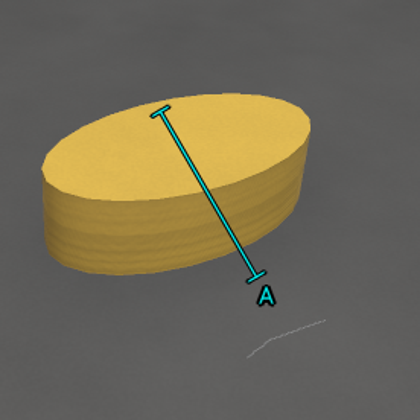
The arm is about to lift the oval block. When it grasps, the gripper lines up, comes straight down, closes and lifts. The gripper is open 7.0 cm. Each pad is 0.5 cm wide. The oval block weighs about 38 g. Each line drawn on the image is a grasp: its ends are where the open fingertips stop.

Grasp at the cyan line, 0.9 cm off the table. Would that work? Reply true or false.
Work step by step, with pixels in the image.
Open fingertips: [160, 111] and [256, 276]
Way in: clear.
The fingers overlap it by 1.1 cm from their tips.
Width at the pads: 3.9 cm
Once gripped, the pads press on it about 5° from head-on.
Weight: about 38 g
Center of mass: [181, 177], 0.5 cm horizontally from the middle of where it's gripped
The pads can hold that.
Answer: true
